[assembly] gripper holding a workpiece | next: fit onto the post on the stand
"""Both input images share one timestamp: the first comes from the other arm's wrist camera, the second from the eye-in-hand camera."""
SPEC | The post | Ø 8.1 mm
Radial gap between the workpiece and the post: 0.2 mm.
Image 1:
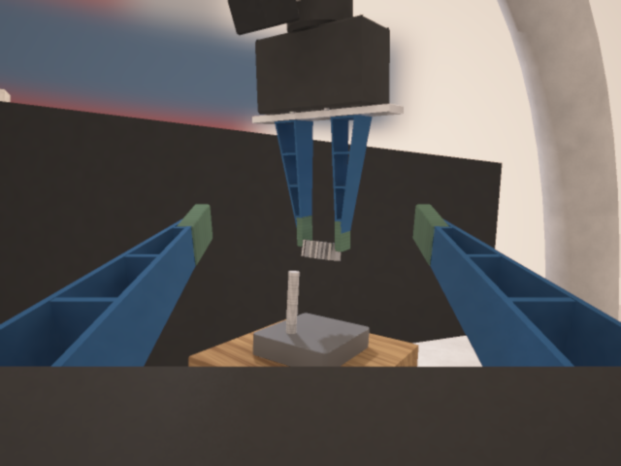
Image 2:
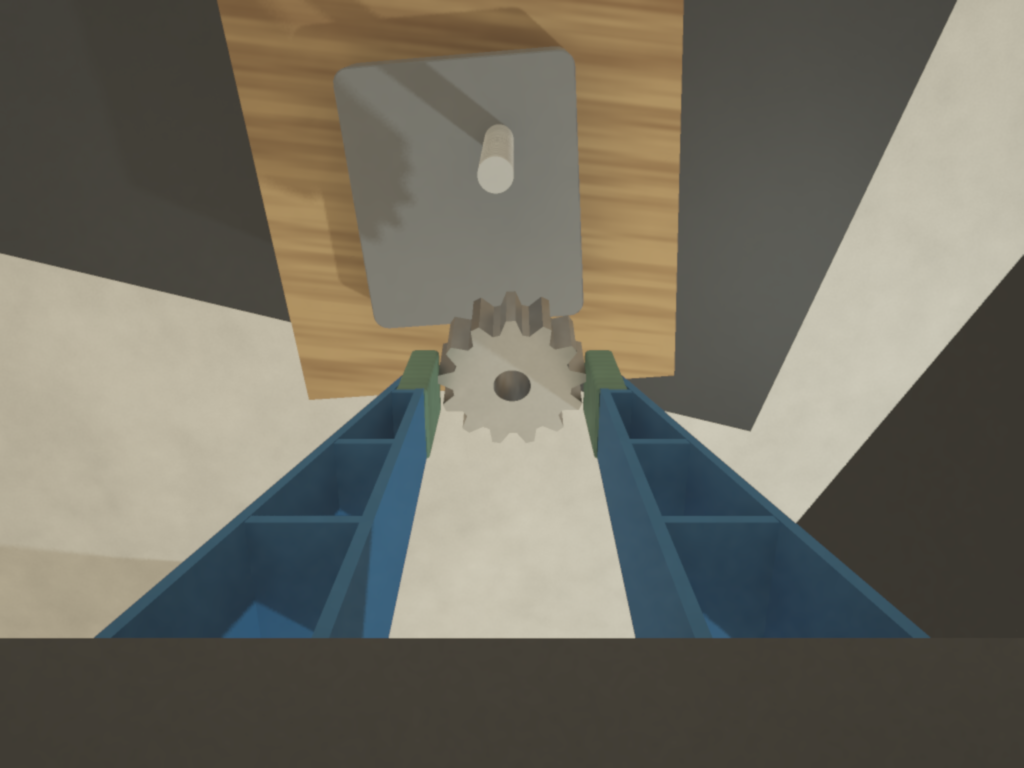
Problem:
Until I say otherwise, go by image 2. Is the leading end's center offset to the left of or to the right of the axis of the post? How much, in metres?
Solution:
0.005 m right

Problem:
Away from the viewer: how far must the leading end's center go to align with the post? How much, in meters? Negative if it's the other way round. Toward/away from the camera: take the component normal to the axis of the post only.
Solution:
-0.041

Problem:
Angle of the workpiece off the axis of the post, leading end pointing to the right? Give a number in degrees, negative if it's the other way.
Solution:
0

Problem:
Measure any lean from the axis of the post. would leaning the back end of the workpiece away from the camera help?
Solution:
no

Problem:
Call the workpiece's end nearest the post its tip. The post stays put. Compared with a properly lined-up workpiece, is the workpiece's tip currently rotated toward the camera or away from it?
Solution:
The tip is rotated 7° toward the camera.

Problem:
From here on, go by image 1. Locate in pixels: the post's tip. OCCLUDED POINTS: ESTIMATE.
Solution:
[294, 271]

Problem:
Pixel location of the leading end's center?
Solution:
[320, 258]

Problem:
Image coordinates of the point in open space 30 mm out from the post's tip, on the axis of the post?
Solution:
[296, 233]

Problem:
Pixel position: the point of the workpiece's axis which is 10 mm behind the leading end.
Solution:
[322, 246]

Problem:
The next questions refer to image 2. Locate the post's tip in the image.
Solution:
[495, 175]

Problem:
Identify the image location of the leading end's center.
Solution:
[512, 353]

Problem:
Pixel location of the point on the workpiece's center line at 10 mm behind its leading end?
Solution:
[512, 376]

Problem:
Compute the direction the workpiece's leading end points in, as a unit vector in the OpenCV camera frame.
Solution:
[0.00, -0.56, 0.83]

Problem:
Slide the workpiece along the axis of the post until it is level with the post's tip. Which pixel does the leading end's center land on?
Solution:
[512, 342]

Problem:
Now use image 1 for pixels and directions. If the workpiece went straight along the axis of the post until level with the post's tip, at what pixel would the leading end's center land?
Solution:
[320, 265]

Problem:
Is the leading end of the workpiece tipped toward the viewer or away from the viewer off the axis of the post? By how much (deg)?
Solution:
6 degrees toward
